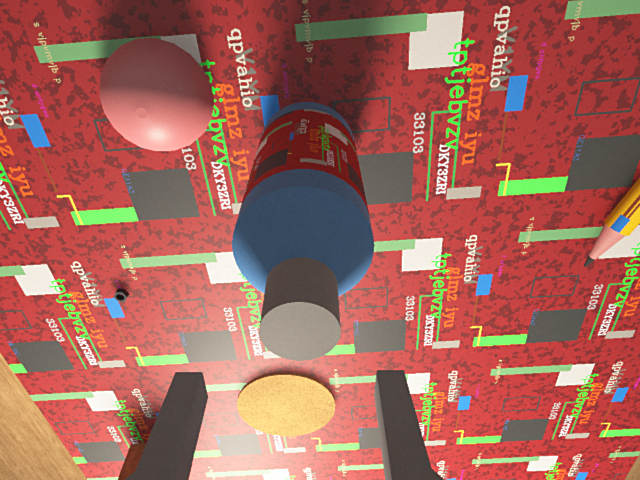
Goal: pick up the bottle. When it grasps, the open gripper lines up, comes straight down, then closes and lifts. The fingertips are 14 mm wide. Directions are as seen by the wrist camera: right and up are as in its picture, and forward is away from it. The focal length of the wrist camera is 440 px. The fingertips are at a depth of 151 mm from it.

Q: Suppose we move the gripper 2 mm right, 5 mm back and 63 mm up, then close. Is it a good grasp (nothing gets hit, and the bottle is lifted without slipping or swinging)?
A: No
